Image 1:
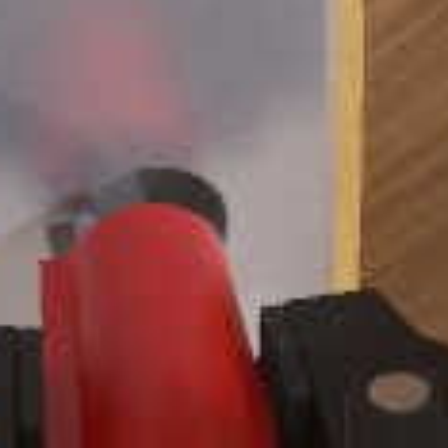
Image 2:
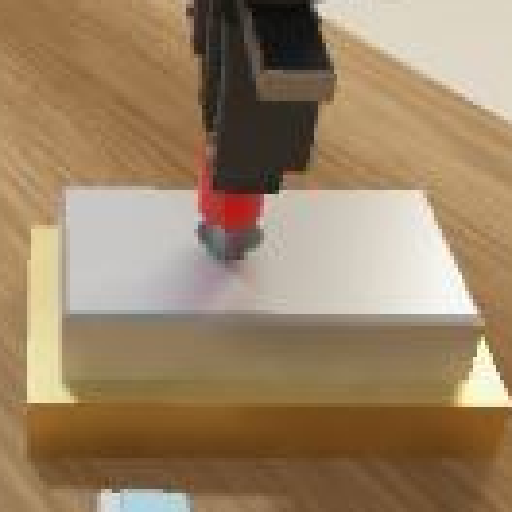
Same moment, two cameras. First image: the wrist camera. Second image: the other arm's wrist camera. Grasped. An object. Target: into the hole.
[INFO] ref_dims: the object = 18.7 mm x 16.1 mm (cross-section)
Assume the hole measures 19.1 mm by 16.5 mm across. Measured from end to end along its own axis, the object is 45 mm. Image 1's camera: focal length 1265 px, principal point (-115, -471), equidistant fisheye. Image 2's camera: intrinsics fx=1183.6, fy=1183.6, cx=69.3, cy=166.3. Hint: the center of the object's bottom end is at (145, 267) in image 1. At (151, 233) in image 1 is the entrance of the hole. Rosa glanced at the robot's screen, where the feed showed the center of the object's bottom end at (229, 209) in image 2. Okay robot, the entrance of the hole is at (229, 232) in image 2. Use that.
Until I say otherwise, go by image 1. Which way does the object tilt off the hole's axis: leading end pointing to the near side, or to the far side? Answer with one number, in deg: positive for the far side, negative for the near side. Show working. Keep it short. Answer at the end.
If it were straight, the object would be seen about 34° from end-on
It's seen about 34° from end-on
Its back end leans 34 - 34 = 0°
Final answer: 0
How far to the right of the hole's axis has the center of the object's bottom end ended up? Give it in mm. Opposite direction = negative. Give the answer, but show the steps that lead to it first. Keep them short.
Leading end at (145, 267), hole at (151, 233)
Gap along the axis ≈ 8.1 mm
Pushed straight in, it lands at (137, 227)
Its miss has a component of 12.2 px left
Scale that way ≈ 9.41 px/mm
Offset = 12.2 / 9.41 = 1.3 mm
Final answer: -1.3
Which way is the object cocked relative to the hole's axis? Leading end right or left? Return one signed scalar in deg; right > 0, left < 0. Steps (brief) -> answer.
Leading end at (145, 267)
20 mm back along its center line: (165, 384)
If it were straight, that would be at (166, 384)
The difference has a component of 0.5 px left
At about 11.55 px/mm, that's 0.5 / 11.55 = 0.0 mm
Its back end leans asin(0.0 / 20) = 0° that way
Final answer: 0
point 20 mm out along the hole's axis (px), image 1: (172, 339)
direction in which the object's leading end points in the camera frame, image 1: [0.09, 0.00, 1.00]
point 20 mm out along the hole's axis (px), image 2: (237, 166)
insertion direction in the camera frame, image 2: [-0.02, 0.83, 0.55]
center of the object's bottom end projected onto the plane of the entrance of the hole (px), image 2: (226, 236)
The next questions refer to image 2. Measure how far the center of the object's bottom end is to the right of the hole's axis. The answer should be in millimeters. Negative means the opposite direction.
-0.7
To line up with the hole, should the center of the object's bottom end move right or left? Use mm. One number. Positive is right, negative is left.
0.7
